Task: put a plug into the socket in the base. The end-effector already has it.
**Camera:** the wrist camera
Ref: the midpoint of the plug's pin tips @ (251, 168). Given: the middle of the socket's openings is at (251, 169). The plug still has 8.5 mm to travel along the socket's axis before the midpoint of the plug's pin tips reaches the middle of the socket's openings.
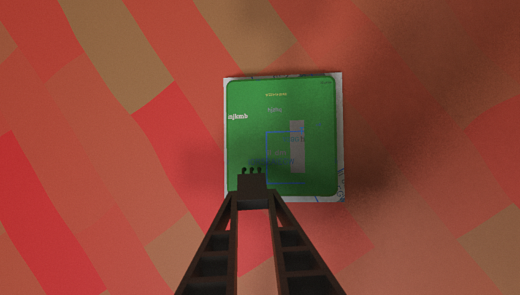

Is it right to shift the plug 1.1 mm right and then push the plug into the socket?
Not yet. That move goes the wrong way. Tilt the plug's back end 10° left and 26° up in the image, pivoting on its leading end. Move the plug 1.1 mm left. Then push it straight in.
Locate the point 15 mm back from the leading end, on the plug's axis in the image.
(251, 186)
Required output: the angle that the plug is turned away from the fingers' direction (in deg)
0°
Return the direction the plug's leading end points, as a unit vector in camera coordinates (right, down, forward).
[-0.05, -0.41, 0.91]
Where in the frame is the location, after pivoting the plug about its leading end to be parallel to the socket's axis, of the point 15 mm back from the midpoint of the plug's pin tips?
(244, 169)
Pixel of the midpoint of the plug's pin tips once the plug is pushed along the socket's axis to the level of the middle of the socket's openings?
(254, 168)
